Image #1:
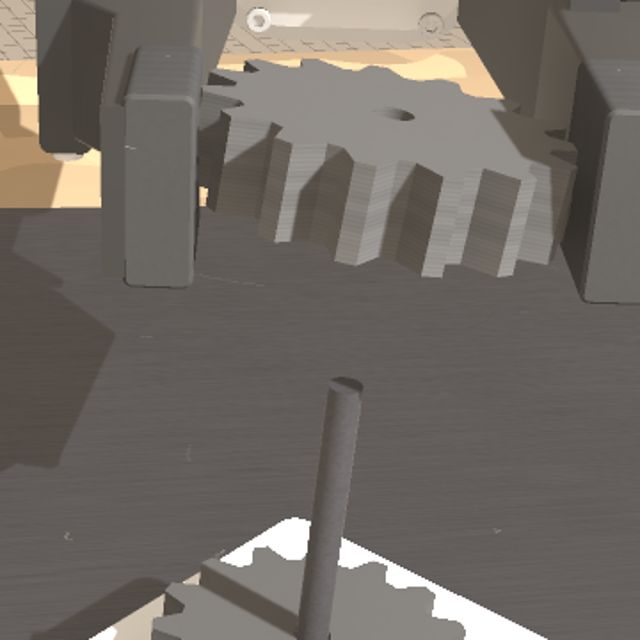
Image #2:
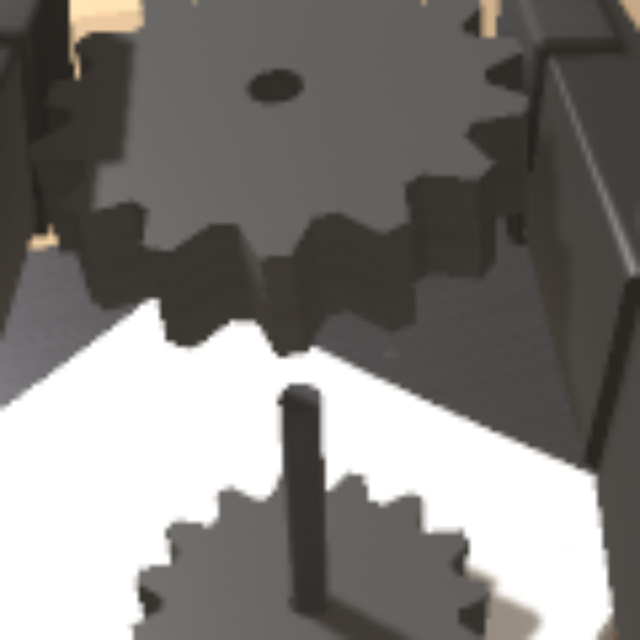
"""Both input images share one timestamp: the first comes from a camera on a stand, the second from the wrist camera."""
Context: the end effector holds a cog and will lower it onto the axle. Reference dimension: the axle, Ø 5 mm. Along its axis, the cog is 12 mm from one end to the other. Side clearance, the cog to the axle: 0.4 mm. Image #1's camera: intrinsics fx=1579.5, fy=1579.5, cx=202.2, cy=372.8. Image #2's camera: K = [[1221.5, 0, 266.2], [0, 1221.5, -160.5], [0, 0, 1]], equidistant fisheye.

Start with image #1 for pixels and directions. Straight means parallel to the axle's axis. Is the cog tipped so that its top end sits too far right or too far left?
right
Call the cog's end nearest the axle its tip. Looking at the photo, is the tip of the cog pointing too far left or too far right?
It's pointing too far left.
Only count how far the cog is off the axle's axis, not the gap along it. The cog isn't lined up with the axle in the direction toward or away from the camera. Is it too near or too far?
Too near
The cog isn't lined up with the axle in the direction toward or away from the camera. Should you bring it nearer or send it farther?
Farther
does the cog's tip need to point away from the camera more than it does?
yes
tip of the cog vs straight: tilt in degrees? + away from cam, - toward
-3°
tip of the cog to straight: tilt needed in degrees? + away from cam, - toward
+3°
